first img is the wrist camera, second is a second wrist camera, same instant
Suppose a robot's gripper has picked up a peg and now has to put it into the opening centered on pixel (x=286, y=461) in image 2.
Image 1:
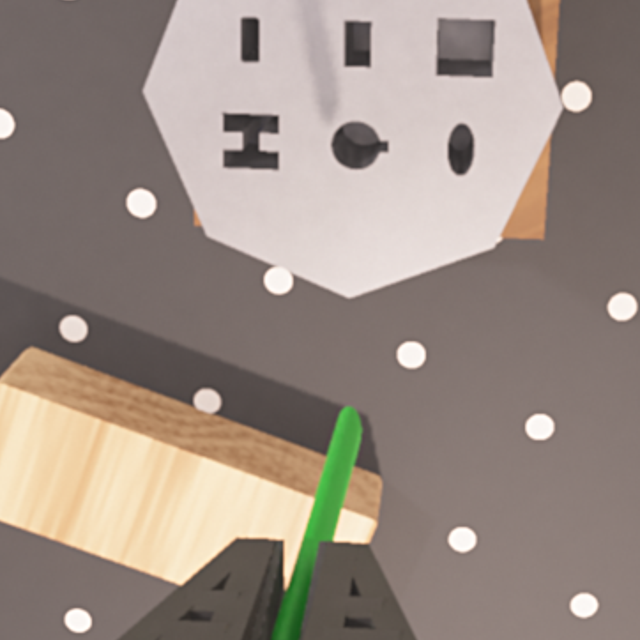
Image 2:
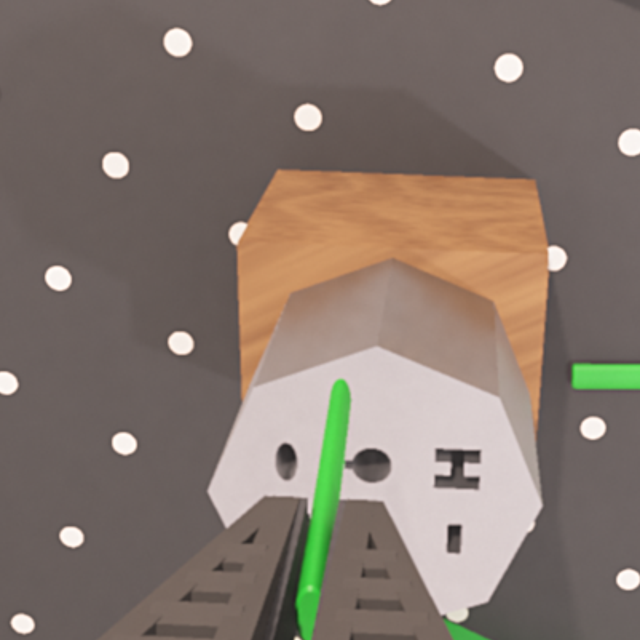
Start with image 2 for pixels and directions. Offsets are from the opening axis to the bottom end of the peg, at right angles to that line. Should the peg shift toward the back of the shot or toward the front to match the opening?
Toward the back

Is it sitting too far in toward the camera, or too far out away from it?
Too far in toward the camera

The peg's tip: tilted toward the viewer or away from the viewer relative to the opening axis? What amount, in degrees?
2 degrees away

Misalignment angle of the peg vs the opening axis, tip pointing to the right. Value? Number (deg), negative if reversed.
-2

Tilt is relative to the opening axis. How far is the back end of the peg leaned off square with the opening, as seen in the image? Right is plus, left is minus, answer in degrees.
2°

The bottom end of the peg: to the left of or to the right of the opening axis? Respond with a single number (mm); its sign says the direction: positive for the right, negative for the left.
6.5

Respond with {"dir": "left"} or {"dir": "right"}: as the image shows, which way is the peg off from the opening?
{"dir": "right"}
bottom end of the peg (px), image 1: [349, 429]
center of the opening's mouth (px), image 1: [461, 149]
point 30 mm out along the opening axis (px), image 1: [461, 196]
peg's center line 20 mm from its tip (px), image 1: [329, 501]
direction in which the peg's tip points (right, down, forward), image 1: [0.07, -0.33, 0.94]
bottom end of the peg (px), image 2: [340, 399]
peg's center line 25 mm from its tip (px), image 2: [329, 481]
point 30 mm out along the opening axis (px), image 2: [259, 553]
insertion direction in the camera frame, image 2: [0.03, -0.35, 0.94]
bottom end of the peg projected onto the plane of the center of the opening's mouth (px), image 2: [360, 309]
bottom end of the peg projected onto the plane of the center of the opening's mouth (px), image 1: [367, 339]
